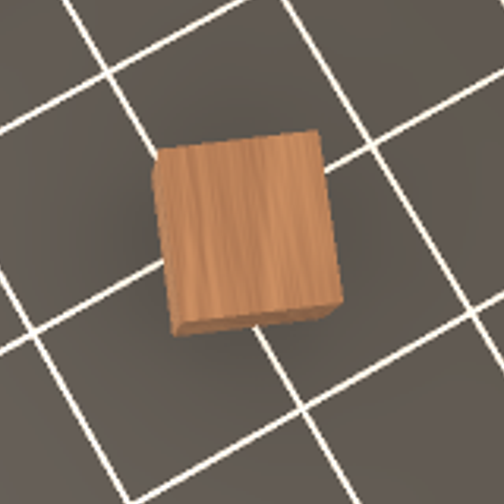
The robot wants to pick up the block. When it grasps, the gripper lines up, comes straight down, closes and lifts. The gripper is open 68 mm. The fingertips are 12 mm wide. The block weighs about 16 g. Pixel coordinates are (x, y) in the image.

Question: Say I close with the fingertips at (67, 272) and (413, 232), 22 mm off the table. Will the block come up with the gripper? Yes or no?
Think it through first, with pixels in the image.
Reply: Way in: clear.
The fingers overlap it by 3 mm from their tips.
Width at the pads: 31 mm
Once gripped, the pads press on it head-on.
Weight: about 16 g
Center of mass: (243, 236), 5 mm horizontally from the middle of where it's gripped
The pads can hold that.
Answer: Yes
